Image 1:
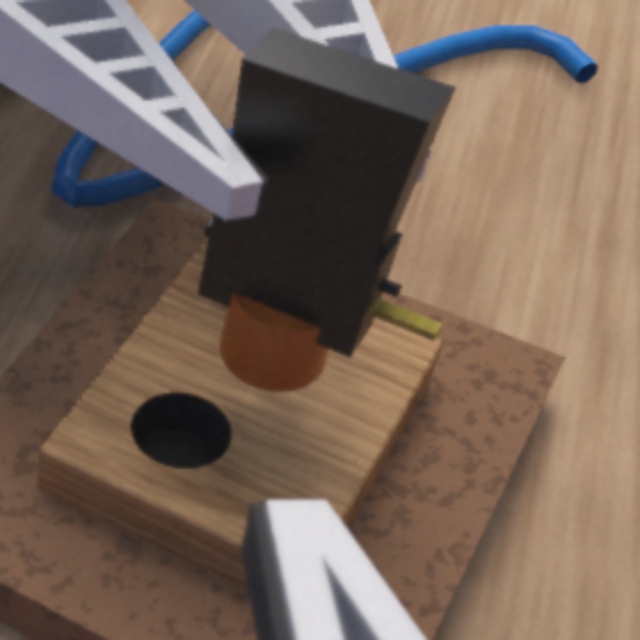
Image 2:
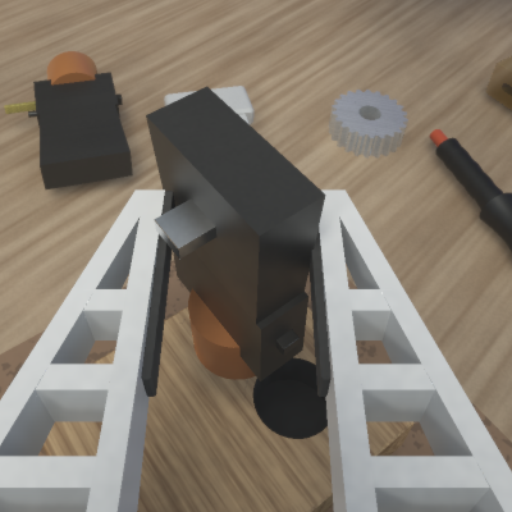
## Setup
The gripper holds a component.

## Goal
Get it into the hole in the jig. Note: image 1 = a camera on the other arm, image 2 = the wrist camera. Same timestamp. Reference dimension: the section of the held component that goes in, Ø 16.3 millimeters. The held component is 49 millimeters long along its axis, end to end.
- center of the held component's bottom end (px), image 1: (271, 357)
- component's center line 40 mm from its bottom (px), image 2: (232, 198)

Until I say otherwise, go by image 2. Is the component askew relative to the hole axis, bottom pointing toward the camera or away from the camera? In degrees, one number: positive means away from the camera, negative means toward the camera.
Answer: +3

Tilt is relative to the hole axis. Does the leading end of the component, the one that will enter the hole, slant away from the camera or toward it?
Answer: away
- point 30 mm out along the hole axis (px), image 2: (314, 313)
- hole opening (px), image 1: (181, 429)
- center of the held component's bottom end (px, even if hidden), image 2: (238, 338)

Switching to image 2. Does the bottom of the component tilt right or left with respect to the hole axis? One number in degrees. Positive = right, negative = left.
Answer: +3

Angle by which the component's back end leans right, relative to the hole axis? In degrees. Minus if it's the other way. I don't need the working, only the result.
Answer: -3
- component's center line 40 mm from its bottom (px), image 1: (331, 134)
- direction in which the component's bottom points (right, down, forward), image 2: [0.00, 0.69, 0.72]

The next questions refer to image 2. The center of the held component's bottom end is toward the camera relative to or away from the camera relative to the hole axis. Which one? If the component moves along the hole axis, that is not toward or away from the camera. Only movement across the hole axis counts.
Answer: away
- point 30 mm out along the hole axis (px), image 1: (203, 296)
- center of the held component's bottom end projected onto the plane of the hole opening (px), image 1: (255, 424)
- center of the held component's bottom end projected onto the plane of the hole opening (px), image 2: (234, 379)
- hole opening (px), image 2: (294, 396)
